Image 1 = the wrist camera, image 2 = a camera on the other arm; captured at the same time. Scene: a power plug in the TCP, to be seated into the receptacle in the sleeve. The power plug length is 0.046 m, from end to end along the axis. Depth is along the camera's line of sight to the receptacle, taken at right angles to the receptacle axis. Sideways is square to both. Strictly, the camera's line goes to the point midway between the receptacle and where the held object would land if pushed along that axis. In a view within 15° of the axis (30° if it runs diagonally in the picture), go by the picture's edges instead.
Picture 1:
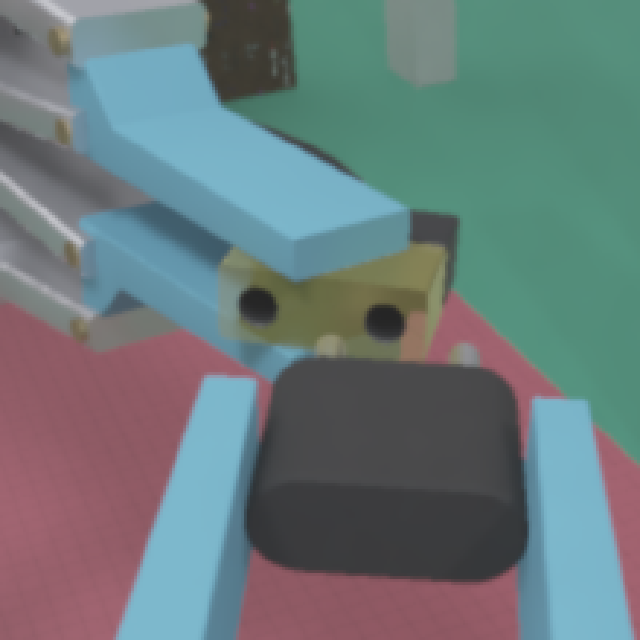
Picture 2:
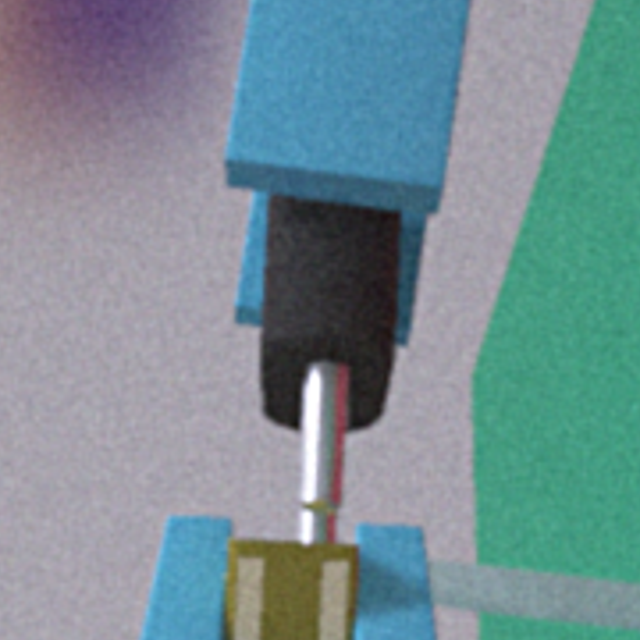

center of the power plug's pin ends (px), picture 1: (397, 351)
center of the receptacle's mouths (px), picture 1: (320, 315)
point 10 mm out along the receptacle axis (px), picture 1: (304, 345)
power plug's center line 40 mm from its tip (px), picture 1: (387, 505)
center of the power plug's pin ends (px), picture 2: (318, 531)
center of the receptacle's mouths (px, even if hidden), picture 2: (293, 551)
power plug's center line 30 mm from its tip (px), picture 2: (330, 266)
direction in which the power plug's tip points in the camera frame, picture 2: [-0.06, 0.98, -0.18]
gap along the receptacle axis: 3 mm
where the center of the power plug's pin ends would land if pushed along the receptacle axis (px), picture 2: (316, 559)
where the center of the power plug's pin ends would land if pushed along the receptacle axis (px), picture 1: (401, 342)

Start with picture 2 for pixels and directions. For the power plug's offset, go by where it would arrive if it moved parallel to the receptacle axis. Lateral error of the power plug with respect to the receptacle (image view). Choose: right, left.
Right

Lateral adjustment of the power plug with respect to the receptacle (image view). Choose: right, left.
Left

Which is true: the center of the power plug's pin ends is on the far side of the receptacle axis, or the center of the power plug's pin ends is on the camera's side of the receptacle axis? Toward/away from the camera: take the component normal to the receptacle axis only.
far side

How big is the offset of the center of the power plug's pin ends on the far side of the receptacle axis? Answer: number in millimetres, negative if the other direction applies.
12

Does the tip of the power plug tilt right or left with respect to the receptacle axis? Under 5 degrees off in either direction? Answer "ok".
ok

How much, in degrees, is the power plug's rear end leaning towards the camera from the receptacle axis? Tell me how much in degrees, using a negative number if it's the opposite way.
-9.0

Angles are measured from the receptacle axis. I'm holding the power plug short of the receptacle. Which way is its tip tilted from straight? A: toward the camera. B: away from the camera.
A
